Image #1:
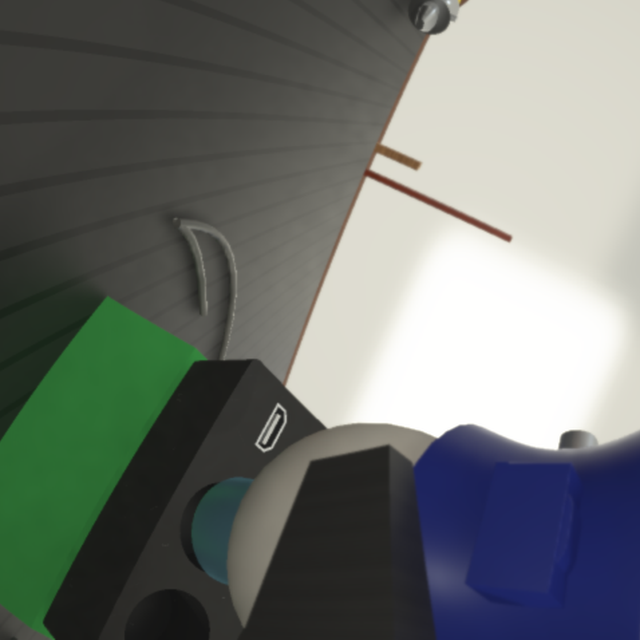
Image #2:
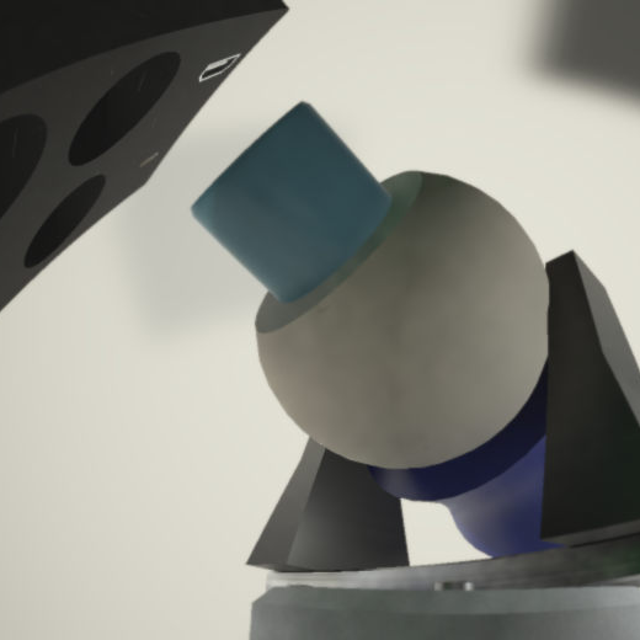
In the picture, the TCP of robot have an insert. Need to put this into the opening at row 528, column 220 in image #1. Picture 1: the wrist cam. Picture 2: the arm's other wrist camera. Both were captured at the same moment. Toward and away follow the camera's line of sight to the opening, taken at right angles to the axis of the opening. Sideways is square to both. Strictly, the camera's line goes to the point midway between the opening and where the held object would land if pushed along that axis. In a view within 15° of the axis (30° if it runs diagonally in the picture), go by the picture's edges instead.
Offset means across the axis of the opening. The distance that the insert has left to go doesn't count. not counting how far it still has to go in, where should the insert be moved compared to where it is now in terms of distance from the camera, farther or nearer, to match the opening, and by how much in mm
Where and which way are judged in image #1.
farther, 14.0 mm

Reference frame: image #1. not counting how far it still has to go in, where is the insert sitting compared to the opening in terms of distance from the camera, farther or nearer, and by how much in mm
nearer, 14.0 mm

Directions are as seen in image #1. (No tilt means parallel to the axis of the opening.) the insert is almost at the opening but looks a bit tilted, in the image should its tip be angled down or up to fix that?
its tip should be angled up.

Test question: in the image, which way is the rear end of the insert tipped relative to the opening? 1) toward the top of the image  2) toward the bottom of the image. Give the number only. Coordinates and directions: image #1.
1

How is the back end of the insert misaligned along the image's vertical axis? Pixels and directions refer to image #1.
Tilted up

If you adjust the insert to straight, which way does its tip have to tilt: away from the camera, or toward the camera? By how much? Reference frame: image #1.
Away from the camera, 3 degrees

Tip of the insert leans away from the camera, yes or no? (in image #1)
No

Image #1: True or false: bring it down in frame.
True

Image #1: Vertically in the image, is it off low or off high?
High
